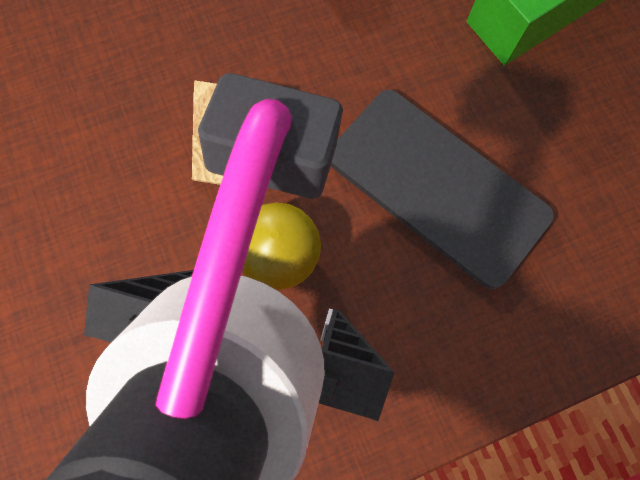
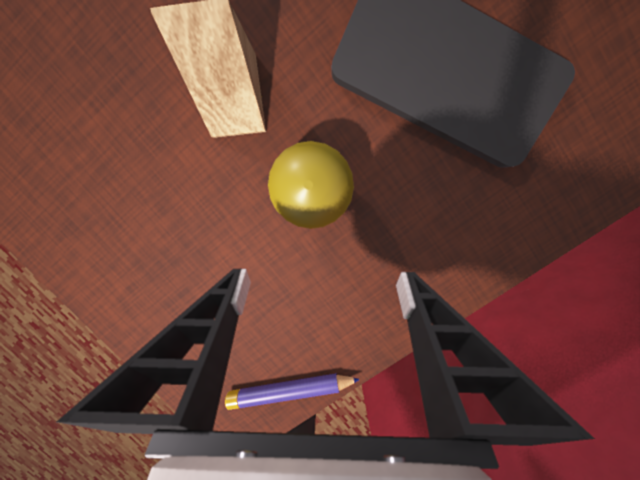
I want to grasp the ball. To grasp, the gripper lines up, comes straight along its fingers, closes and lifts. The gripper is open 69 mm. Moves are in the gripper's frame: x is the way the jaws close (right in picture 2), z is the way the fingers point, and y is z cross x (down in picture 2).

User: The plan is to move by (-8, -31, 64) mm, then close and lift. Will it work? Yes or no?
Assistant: No
